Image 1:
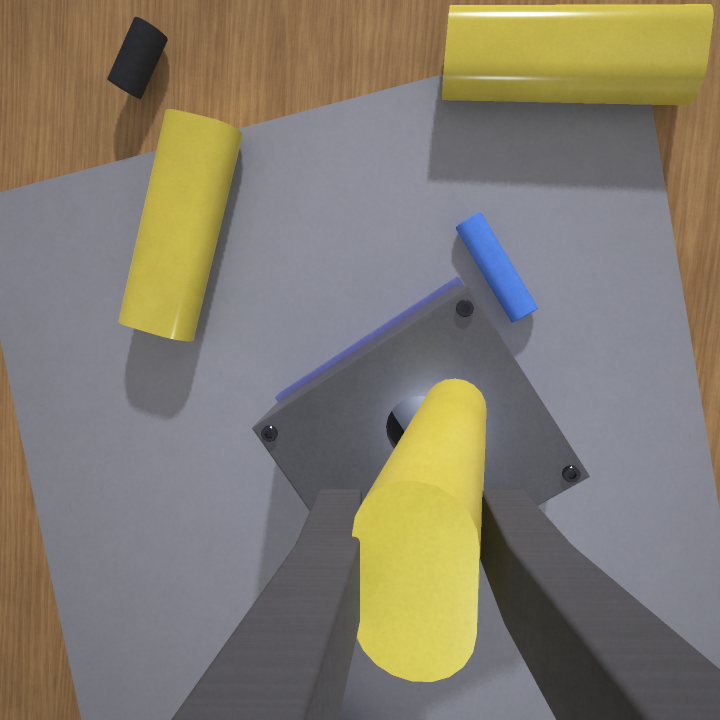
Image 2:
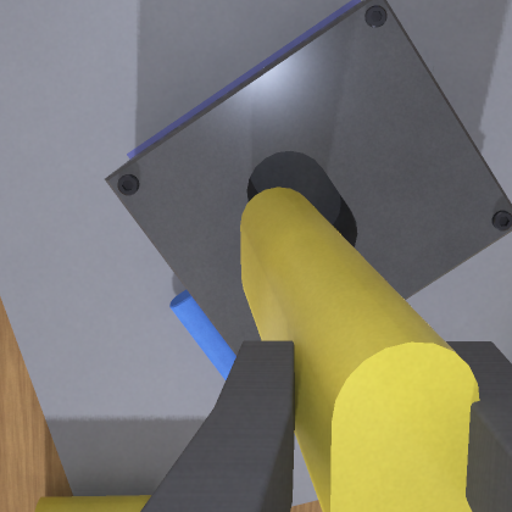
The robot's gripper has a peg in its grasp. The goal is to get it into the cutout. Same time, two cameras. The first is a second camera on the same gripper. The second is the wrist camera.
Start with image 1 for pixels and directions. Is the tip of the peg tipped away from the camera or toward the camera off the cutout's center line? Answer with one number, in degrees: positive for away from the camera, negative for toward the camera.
3.1
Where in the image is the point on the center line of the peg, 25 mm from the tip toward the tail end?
(448, 450)
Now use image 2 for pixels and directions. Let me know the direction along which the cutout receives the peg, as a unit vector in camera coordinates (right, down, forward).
[-0.05, -0.18, 0.98]
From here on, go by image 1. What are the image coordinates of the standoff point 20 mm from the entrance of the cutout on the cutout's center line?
(432, 463)
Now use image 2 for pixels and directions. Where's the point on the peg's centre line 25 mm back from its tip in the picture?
(295, 278)
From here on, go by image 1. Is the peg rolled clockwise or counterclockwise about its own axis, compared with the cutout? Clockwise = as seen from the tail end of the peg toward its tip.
clockwise
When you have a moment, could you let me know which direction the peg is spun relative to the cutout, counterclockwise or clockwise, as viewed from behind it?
Clockwise
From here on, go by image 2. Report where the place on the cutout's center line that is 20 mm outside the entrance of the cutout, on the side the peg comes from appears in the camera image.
(307, 229)
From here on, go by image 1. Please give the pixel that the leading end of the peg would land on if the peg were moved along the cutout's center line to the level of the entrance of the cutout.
(452, 423)
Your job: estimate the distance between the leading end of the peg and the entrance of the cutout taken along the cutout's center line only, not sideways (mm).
9.4
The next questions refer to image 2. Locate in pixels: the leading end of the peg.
(278, 249)
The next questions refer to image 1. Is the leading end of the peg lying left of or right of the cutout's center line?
right
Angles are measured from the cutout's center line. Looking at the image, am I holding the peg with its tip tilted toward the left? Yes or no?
No
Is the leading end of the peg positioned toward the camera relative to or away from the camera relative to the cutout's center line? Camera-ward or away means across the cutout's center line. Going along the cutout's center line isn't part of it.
toward
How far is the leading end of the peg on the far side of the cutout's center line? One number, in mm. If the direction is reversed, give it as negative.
-7.1
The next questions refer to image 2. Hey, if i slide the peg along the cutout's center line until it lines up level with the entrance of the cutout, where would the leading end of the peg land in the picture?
(277, 241)
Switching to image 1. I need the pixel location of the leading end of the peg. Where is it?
(454, 430)
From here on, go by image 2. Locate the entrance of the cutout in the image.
(302, 212)
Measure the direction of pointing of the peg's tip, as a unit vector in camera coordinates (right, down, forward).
[-0.20, -0.20, 0.96]
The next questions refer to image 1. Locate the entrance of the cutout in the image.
(430, 445)
